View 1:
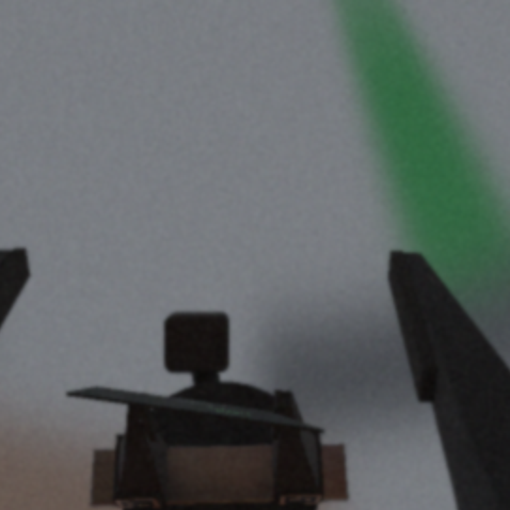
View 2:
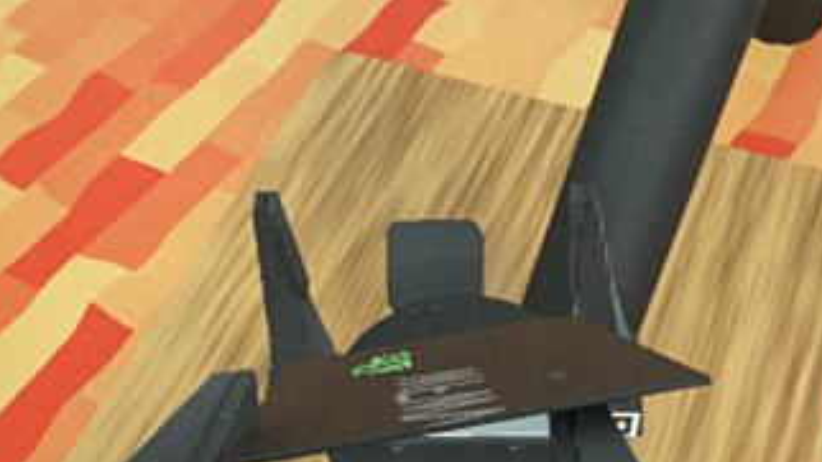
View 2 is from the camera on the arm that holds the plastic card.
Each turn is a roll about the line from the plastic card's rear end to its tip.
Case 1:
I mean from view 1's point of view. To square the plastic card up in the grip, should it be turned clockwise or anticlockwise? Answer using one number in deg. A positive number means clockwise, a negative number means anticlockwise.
-10

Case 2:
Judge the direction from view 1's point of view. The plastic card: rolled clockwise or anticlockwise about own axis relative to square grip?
Clockwise
